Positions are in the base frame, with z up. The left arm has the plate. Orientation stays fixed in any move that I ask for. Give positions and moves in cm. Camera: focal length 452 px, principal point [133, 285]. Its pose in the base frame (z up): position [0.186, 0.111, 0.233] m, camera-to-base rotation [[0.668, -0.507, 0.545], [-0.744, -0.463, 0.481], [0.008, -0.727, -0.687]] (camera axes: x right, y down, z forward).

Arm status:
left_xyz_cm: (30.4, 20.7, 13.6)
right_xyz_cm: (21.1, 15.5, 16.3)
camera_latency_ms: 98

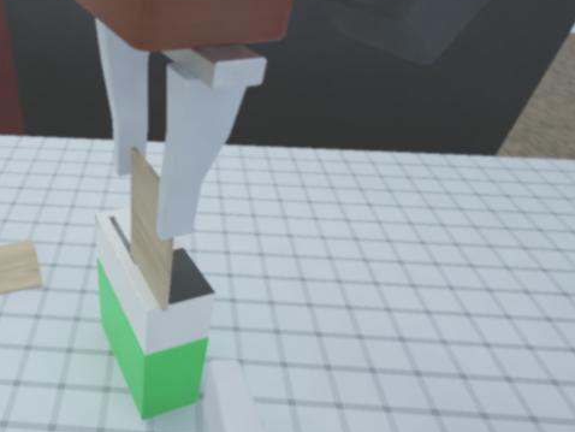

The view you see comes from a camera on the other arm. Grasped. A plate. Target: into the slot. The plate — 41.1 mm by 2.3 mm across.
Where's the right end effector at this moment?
(21.1, 15.5, 16.3)
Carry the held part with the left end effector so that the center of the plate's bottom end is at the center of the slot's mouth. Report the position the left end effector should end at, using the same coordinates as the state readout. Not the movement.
(32.0, 23.7, 13.6)
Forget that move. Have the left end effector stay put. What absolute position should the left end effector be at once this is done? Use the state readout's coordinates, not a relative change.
(30.4, 20.7, 13.6)
